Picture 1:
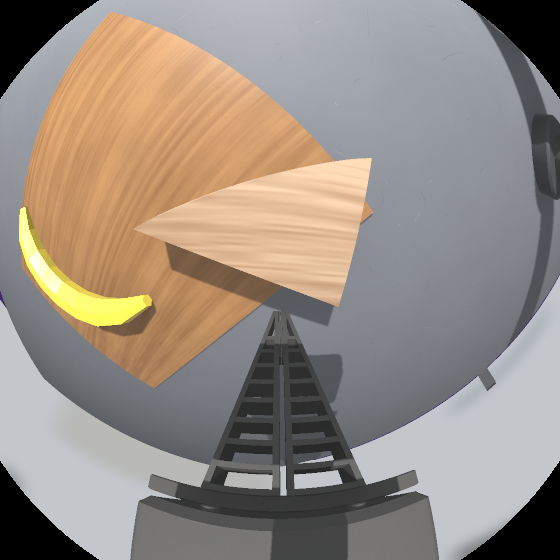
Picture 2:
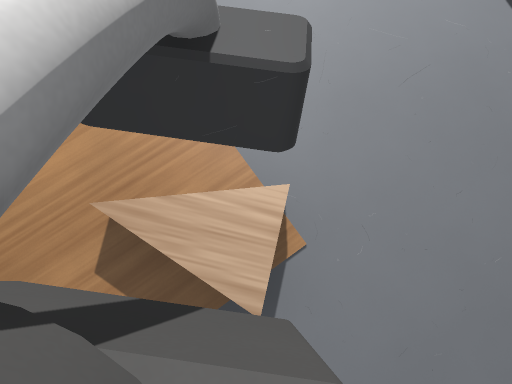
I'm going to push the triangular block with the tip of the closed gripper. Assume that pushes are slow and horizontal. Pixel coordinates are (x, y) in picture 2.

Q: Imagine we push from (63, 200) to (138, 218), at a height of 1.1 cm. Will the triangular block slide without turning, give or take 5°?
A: Yes.
